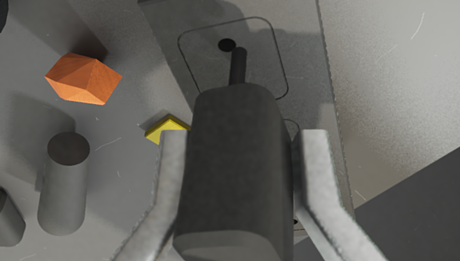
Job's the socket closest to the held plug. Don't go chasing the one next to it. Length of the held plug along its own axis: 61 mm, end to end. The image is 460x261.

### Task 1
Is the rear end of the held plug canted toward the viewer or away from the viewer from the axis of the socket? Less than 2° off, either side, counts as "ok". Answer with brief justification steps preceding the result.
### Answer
Tip at (249, 73)
50 mm back along its center line: (238, 228)
If it were straight, that would be at (250, 226)
The difference has a component of 2.3 px away from the viewer
At about 2.07 px/mm, that's 2.3 / 2.07 = 1.1 mm
Its rear end leans asin(1.1 / 50) = 1° that way, so its tip points toward the viewer
So: ok
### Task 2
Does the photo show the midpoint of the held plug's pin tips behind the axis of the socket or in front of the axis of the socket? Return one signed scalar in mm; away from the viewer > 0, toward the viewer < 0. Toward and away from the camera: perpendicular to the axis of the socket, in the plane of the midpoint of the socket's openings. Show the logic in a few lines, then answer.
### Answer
Tip at (249, 73), socket at (235, 67)
Gap along the axis ≈ 7.1 mm
Pushed straight in, it lands at (249, 57)
Its miss has a component of 9.7 px toward the viewer
Scale that way ≈ 2.37 px/mm
Offset = 9.7 / 2.37 = 4.1 mm
So: -4.1
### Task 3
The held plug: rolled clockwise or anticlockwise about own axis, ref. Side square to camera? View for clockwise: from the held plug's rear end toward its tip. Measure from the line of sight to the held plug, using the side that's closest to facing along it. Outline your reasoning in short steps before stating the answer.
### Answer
Across its tip, its midline runs from (242, 75) to (256, 72)
Square to the camera, that would run from (242, 73) to (256, 74)
So it's rolled about 20° anticlockwise
So: anticlockwise
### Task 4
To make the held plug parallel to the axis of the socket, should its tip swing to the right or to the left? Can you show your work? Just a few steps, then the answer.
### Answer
Tip at (249, 73)
50 mm back along its center line: (238, 228)
If it were straight, that would be at (250, 226)
The difference has a component of 12.3 px to the left
At about 4.34 px/mm, that's 12.3 / 4.34 = 2.8 mm
Its rear end leans asin(2.8 / 50) = 3° that way, so its tip points to the right
So: left
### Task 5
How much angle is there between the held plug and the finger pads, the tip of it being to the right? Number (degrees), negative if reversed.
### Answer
6
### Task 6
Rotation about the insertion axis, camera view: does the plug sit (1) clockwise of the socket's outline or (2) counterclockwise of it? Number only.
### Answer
2
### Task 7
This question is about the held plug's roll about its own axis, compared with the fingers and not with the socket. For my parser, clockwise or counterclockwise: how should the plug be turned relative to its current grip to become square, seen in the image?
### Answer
clockwise
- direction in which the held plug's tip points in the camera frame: [0.11, -0.77, 0.63]
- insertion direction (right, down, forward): [0.05, -0.76, 0.65]
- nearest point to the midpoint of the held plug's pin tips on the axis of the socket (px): (234, 83)
